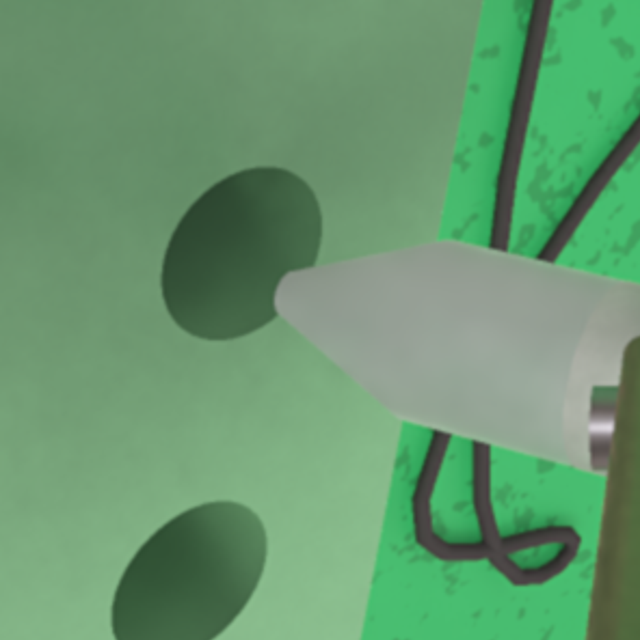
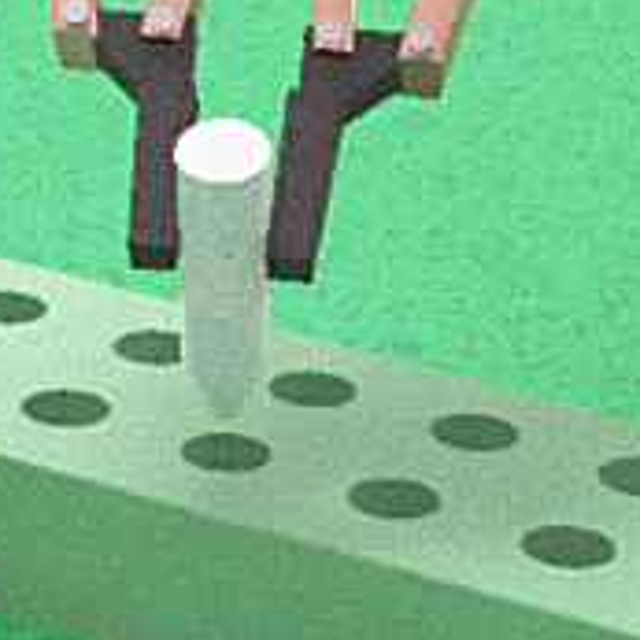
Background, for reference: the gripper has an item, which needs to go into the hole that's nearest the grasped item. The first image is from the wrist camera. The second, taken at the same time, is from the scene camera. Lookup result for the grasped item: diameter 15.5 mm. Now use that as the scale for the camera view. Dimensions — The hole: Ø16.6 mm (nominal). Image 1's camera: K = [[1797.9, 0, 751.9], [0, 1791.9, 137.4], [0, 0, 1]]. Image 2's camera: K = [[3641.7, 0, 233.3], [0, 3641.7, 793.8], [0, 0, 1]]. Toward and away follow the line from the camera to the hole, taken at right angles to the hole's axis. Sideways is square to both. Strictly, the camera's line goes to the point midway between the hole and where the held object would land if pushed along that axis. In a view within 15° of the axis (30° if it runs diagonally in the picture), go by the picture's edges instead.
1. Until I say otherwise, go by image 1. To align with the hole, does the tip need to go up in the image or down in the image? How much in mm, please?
0.8 mm up

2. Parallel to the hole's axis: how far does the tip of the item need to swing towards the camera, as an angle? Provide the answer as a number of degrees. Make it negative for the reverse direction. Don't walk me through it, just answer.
-13

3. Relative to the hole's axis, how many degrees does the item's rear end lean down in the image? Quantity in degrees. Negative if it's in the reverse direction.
-16
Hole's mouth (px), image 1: (244, 254)
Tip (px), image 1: (287, 293)
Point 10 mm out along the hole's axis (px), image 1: (314, 298)
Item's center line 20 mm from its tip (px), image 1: (495, 346)
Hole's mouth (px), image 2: (226, 452)
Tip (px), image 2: (226, 413)
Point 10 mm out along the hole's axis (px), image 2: (229, 401)
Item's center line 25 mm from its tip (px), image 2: (225, 309)
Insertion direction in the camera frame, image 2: [-0.05, 0.86, 0.51]
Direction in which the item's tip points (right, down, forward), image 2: [0.01, 0.64, 0.77]
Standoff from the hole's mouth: 7.2 mm
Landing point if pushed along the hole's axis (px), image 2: (224, 450)
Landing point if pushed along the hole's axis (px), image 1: (238, 261)
